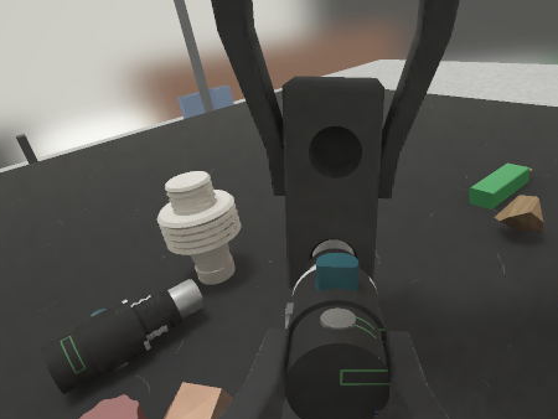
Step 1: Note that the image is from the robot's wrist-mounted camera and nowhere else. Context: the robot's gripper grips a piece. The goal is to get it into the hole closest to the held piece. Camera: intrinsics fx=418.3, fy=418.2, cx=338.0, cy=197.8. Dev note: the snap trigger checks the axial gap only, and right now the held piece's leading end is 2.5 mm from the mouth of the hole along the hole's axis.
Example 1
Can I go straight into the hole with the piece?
Not yet. Swing the piece's rear end 2° left and 4° to the far side, pivoting on its tip. Shift the piece 2.4 mm to the far side. Then slide it straight in.

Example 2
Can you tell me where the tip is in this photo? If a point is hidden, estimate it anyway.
(333, 258)

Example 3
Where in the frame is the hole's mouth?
(333, 260)

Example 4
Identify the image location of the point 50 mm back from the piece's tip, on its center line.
(335, 312)

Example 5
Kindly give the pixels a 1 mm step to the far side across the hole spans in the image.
1.7

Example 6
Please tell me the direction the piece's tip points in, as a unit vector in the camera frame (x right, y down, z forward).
[-0.03, -0.29, 0.96]

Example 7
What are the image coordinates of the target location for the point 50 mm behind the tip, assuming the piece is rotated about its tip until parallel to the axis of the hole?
(329, 320)

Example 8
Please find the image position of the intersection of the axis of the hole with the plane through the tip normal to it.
(333, 262)

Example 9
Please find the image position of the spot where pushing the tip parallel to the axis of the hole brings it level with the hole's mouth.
(333, 256)
